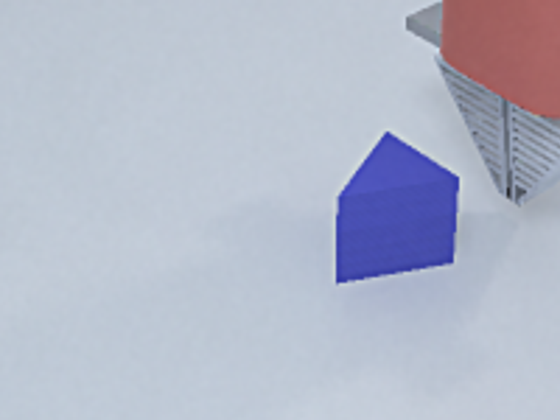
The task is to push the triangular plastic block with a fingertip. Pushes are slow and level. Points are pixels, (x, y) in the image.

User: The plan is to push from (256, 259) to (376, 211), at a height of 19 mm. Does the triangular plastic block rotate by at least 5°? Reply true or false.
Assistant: true
